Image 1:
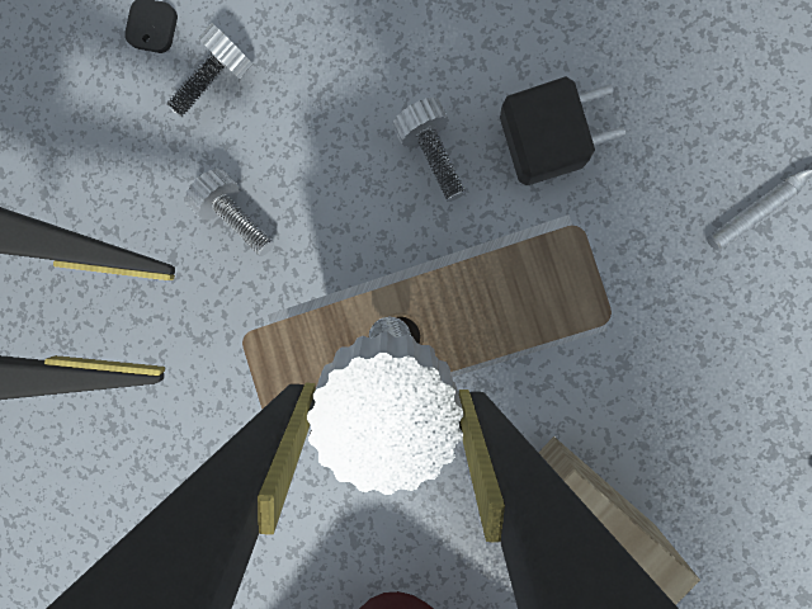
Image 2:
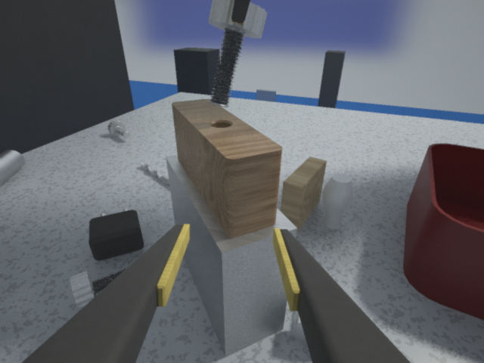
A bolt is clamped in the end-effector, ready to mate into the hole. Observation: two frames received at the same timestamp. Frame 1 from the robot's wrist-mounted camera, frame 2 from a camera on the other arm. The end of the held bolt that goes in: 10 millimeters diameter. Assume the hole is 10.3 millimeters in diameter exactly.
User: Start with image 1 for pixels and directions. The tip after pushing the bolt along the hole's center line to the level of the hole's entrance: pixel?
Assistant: (395, 333)

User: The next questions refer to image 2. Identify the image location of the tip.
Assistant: (218, 104)

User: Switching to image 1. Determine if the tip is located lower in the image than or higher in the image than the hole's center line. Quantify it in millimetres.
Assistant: higher, 0.9 mm

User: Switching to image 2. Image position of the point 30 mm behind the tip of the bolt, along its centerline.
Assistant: (233, 37)

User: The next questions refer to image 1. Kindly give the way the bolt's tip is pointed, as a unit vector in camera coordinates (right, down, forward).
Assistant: [-0.01, -0.27, 0.96]

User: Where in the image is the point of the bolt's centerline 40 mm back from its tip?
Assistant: (385, 418)

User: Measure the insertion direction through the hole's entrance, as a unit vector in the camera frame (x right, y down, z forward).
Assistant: [0.12, -0.01, 0.99]

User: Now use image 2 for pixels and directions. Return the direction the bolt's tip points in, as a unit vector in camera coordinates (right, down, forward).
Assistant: [-0.25, 0.91, 0.33]

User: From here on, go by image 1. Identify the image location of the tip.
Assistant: (389, 336)

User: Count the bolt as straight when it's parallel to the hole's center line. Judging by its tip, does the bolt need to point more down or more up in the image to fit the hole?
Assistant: down

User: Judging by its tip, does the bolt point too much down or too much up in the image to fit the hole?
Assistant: up

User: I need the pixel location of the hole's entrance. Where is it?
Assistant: (399, 337)

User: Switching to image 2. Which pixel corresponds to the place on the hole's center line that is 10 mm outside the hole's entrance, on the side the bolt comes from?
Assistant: (220, 103)

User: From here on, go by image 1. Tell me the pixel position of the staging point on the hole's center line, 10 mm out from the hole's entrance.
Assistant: (393, 340)

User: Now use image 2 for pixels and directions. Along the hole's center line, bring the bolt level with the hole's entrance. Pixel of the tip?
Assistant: (219, 124)

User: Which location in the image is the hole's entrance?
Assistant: (220, 123)

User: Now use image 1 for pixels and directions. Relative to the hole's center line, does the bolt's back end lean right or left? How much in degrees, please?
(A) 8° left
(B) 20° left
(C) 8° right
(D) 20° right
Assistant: C

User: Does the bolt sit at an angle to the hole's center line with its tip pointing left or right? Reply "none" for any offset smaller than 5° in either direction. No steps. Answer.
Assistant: left

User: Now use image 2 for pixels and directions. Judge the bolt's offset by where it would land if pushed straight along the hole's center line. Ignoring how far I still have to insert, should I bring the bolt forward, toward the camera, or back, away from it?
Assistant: I should bring it back.

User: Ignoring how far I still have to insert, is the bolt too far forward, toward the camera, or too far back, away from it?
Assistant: It's too far forward.

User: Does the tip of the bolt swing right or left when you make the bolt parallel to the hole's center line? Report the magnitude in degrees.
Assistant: right, 15°

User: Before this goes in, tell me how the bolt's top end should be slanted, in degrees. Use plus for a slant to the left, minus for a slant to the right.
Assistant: +15°
